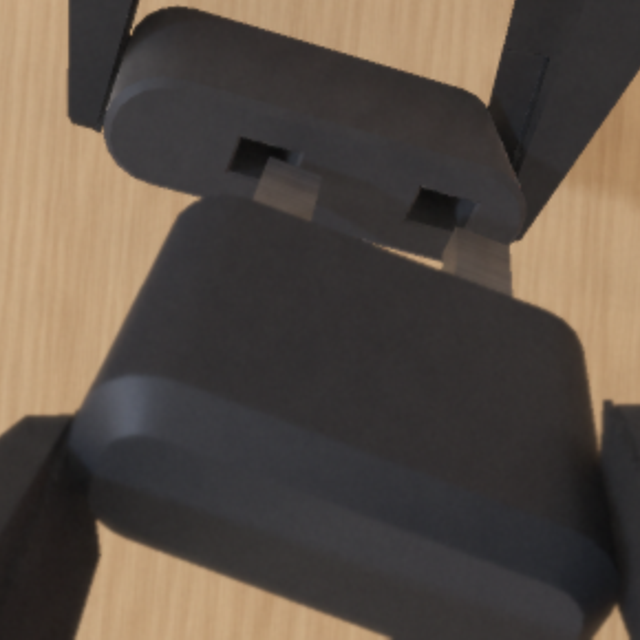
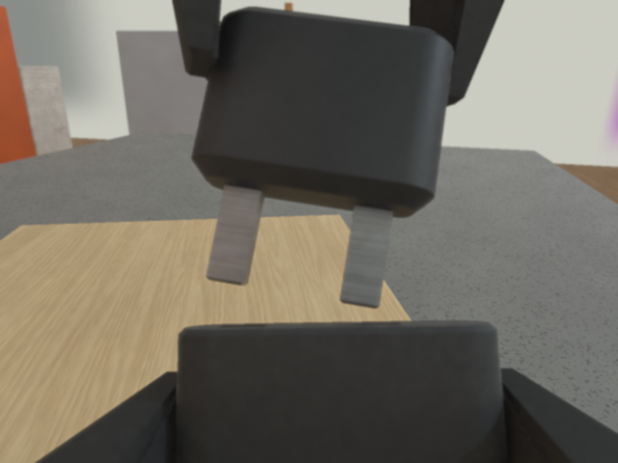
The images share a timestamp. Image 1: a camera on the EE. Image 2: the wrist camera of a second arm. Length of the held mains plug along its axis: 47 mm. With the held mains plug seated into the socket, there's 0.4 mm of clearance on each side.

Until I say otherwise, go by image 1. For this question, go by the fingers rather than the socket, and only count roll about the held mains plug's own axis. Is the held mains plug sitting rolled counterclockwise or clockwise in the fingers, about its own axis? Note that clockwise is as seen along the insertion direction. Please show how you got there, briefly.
Across its tip, its midline runs from [264, 168] to [502, 257]
Square in the fingers, that would run from [259, 207] to [513, 219]
So it's rolled about 21° clockwise
Answer: Clockwise
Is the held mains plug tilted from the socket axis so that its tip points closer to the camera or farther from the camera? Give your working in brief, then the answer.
Tip at [383, 213]
30 mm back along its center line: [355, 397]
If it were straight, that would be at [419, 413]
The difference has a component of 19.9 px closer to the camera
At about 8.66 px/mm, that's 19.9 / 8.66 = 2.3 mm
Its tail end leans asin(2.3 / 30) = 4° that way, so its tip points farther from the camera
Answer: Farther
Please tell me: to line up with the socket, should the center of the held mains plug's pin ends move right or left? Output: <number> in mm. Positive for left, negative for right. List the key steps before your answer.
Tip at [383, 213], socket at [354, 188]
Gap along the axis ≈ 5.0 mm
Pushed straight in, it lands at [379, 188]
Its miss has a component of 24.3 px right
Scale that way ≈ 8.63 px/mm
Offset = 24.3 / 8.63 = 2.8 mm
Answer: 2.8
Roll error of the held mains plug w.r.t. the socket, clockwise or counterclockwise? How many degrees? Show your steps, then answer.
Across its tip, its midline runs from [264, 168] to [502, 257]
Matched to the socket, that would run from [265, 168] to [501, 258]
So it's rolled about 0°
Answer: 0°
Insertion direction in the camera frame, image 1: [-0.02, -0.48, 0.88]
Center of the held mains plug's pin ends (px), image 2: [291, 294]
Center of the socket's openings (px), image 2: [309, 324]
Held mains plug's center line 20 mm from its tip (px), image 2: [312, 177]
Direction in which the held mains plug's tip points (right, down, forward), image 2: [-0.17, 0.98, -0.14]
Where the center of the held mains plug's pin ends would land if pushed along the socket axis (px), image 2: [292, 325]
